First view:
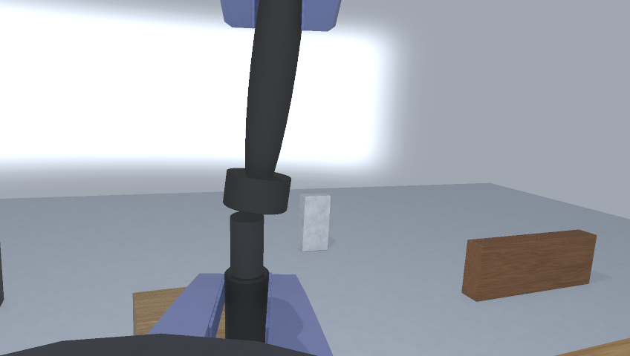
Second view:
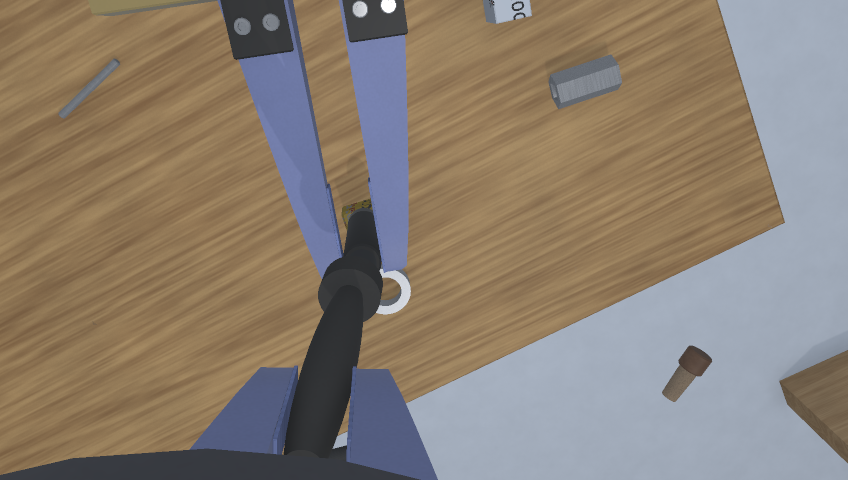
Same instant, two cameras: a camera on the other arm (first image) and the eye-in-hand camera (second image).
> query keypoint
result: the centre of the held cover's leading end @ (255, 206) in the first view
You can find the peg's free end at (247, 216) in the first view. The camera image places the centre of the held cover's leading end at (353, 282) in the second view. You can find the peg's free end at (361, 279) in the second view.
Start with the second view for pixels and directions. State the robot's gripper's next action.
Tilt the held cover's rear end 5 degrees right and 8 degrees to the near side, pivoting on its leading end. Shift the held cover 2 mm right. Then slide it straight on.
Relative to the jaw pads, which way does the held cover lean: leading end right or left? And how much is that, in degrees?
right, 5 degrees
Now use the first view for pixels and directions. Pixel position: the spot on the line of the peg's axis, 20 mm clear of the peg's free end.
(247, 145)
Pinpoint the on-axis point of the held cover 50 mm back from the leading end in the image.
(280, 18)
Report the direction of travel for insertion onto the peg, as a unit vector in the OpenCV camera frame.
[-0.04, 0.96, 0.27]
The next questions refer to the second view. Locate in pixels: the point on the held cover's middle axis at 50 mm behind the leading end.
(324, 385)
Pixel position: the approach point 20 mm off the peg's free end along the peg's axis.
(359, 303)
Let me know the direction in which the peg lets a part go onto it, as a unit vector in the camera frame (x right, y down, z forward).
[-0.08, -0.26, 0.96]
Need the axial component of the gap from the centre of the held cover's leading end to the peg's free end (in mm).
3 mm
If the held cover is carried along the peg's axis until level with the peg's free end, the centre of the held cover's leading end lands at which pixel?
(353, 279)
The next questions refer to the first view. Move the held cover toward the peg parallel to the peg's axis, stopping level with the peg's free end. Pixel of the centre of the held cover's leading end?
(255, 217)
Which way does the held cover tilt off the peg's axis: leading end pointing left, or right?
left
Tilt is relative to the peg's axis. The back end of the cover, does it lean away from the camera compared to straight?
Yes
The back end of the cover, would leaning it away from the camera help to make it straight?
No
